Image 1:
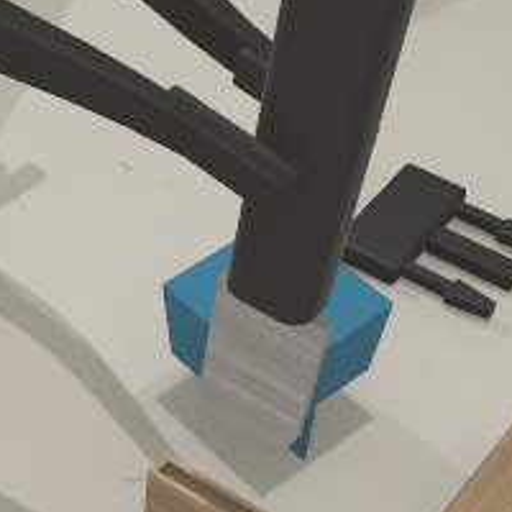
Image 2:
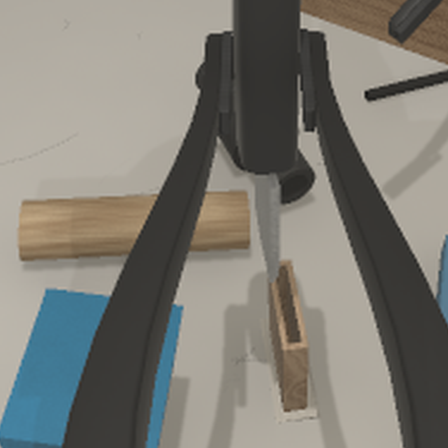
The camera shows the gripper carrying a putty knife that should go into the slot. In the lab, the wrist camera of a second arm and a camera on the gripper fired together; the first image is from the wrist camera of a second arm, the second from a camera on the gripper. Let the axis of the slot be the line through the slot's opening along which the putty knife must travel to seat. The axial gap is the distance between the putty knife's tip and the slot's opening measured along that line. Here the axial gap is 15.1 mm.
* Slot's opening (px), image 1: (207, 492)
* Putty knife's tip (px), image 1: (243, 436)
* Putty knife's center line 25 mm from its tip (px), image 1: (264, 348)
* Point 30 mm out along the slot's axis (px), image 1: (223, 389)
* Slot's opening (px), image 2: (287, 302)
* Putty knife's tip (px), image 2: (266, 259)
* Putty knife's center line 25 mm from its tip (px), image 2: (266, 191)
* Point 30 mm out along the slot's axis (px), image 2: (287, 231)
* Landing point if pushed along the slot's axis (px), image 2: (267, 294)
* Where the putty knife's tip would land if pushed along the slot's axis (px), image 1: (234, 486)

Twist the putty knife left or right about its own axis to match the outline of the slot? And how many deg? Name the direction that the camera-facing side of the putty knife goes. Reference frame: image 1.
1.7 deg left

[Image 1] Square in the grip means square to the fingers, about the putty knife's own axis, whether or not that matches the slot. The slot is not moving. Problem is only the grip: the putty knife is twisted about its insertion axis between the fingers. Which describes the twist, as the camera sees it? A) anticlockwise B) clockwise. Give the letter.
A

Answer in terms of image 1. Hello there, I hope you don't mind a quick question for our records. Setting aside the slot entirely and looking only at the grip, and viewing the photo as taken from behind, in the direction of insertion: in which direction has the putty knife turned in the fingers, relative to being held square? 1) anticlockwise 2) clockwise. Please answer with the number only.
1

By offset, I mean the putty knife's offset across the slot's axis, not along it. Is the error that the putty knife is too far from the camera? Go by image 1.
Yes

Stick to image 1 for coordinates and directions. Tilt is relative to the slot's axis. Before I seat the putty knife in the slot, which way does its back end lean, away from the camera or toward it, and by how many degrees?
Toward the camera, by 2.5 degrees.

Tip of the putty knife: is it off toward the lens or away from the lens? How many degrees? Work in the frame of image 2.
Toward the lens, 3.4°

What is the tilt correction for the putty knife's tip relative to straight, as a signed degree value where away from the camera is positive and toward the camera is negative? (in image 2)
+3.4°

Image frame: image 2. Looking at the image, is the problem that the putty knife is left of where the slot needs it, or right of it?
It's left of it.

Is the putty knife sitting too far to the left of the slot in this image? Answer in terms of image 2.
Yes
